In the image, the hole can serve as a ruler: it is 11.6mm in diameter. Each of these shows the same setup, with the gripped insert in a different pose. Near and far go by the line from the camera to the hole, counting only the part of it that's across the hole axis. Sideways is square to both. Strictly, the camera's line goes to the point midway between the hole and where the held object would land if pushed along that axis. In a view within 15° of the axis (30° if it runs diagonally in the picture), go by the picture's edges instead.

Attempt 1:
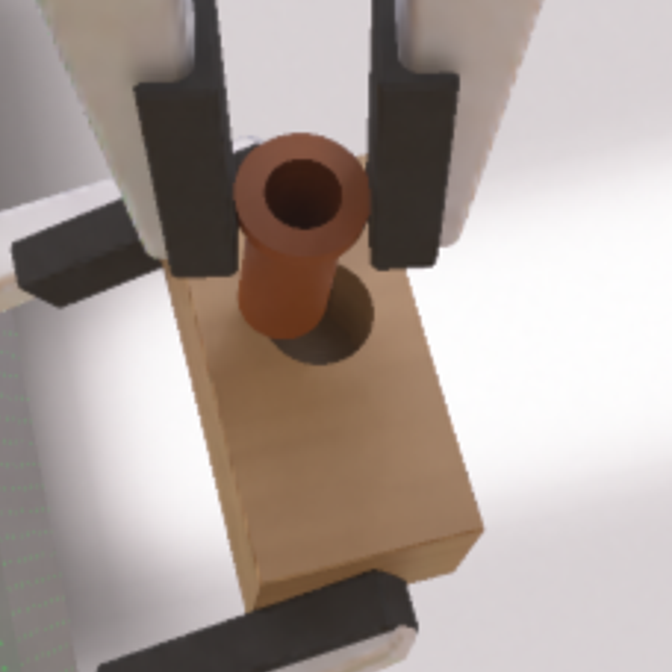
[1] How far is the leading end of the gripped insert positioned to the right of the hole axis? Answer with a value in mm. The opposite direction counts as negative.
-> -3.9
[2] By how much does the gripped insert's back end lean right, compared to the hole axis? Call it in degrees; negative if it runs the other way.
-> 0.0
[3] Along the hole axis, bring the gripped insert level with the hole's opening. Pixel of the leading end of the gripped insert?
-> [280, 305]

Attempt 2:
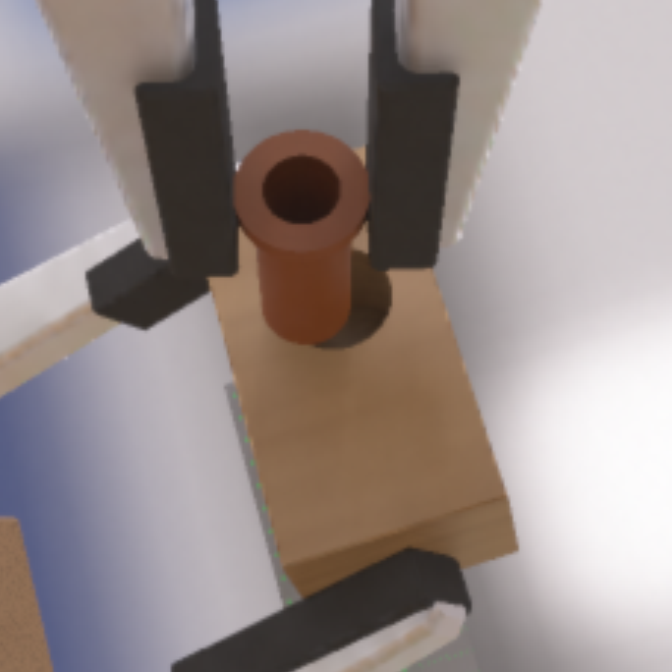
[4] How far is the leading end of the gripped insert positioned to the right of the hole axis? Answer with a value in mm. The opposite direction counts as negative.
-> -3.2
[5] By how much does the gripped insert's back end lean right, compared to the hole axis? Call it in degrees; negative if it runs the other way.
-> +8.3
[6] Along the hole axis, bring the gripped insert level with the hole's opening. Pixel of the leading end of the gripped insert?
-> [312, 318]

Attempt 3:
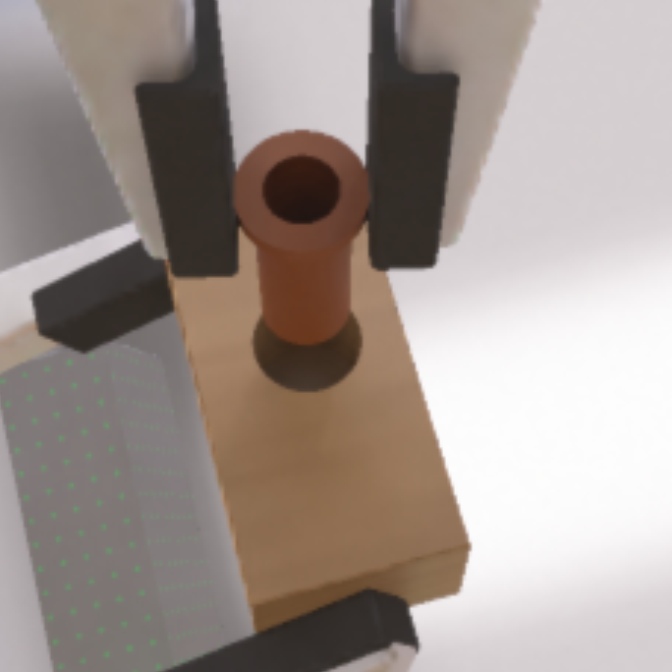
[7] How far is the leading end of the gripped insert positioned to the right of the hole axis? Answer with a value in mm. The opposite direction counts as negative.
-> 0.0
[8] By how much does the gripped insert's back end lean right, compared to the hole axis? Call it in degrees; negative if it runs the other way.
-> 0.0
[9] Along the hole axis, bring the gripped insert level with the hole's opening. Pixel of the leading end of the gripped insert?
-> [307, 341]

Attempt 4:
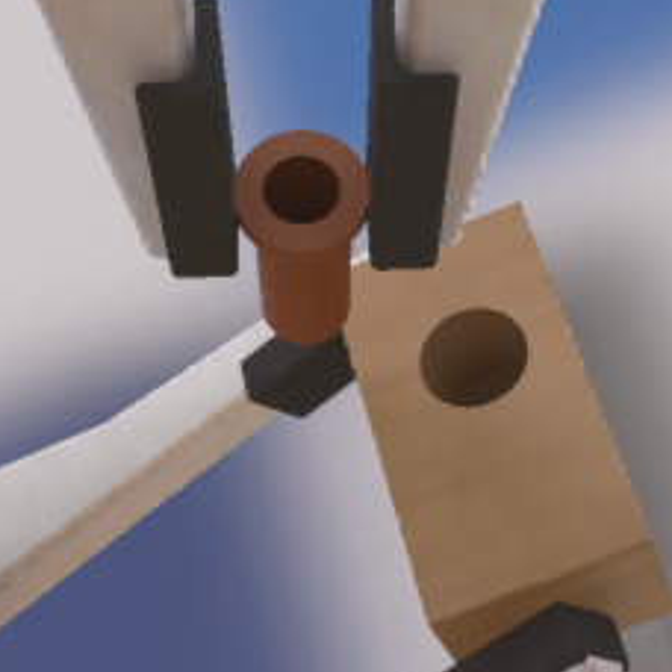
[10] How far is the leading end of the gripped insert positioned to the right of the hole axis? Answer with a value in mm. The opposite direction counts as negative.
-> -12.2
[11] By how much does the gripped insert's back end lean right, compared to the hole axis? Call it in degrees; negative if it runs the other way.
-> +12.8
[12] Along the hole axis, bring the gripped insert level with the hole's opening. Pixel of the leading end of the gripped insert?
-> [339, 355]

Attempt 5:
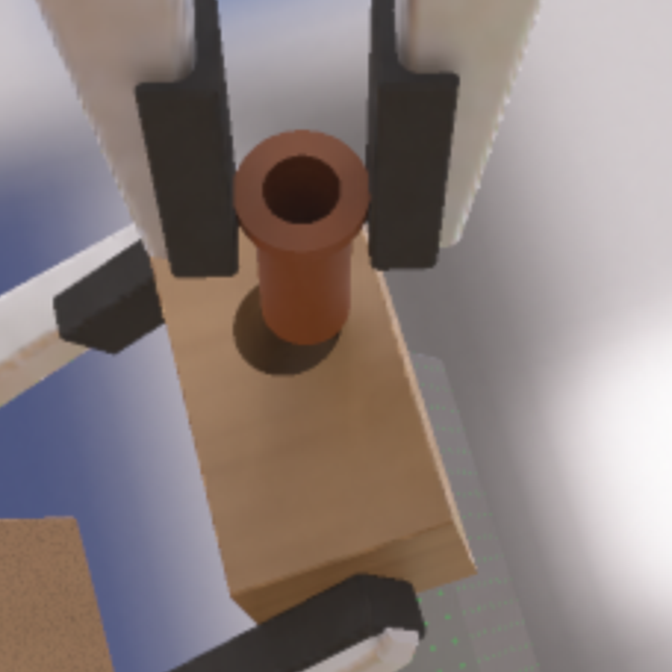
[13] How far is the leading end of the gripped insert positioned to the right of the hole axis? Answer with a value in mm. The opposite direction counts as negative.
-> +2.6
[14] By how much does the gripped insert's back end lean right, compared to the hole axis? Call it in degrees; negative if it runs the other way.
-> +10.0
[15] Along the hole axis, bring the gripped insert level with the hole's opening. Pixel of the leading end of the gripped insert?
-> [314, 321]

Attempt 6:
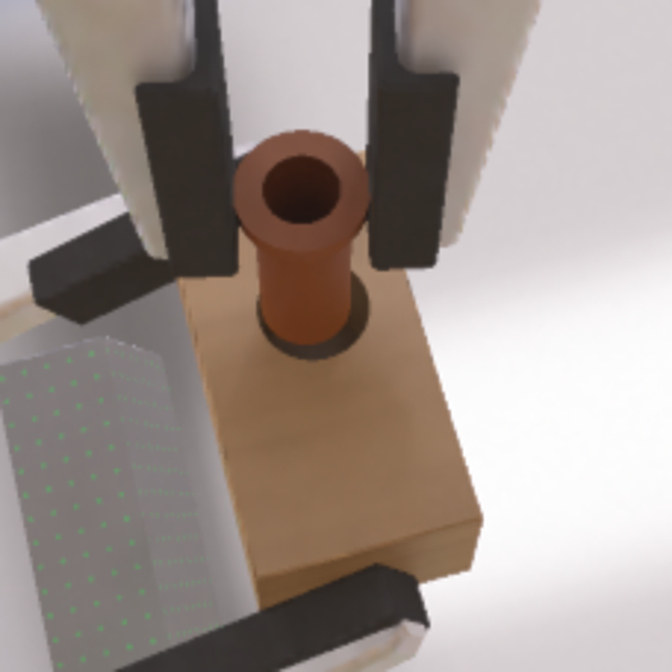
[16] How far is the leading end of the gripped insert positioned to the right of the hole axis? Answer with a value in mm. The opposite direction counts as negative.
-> -0.7
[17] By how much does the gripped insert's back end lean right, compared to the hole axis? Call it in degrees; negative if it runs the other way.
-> 0.0
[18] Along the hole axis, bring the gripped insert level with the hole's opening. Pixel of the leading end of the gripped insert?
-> [306, 311]

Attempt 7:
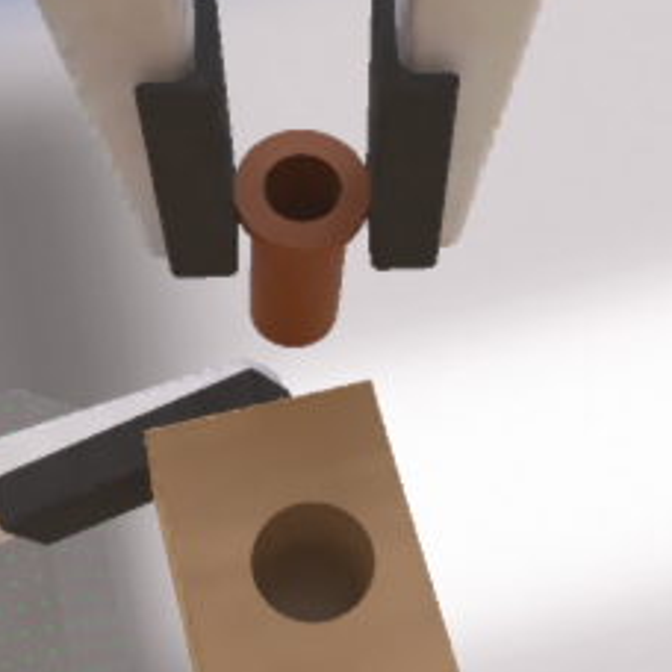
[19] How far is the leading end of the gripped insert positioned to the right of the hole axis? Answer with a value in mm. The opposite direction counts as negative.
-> -4.3
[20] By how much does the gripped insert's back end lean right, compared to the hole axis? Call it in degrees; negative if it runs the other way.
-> 0.0
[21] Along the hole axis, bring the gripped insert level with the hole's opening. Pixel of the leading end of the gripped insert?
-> [293, 308]

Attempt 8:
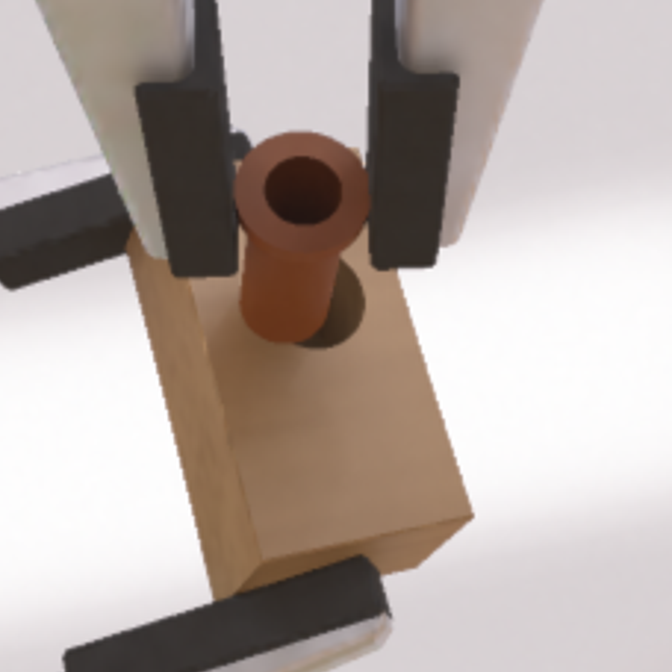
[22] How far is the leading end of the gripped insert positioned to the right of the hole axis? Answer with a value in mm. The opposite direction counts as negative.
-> -3.2
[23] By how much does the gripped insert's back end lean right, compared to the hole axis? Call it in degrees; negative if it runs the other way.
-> -10.8
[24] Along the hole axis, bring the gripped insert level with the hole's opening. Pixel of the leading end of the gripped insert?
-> [280, 308]
